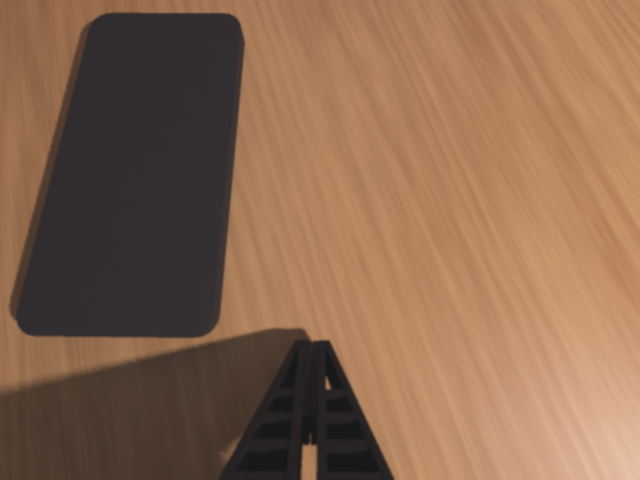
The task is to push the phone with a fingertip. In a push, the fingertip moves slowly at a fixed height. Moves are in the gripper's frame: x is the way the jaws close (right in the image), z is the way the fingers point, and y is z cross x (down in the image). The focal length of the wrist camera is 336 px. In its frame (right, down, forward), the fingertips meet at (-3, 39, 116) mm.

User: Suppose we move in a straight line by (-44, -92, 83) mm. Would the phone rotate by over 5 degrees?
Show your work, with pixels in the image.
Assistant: The push goes from (312, 353) to (217, 61).
In the image, it goes mostly up.
The center of mass is at (148, 156).
The push's line passes right of the center of mass.
Pushing up, right of the center of mass, turns it counterclockwise.
Answer: Yes

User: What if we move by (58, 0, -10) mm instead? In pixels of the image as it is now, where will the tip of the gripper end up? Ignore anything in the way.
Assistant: (494, 378)

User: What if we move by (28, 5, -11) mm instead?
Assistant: (398, 391)

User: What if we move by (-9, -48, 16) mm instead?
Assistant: (283, 206)
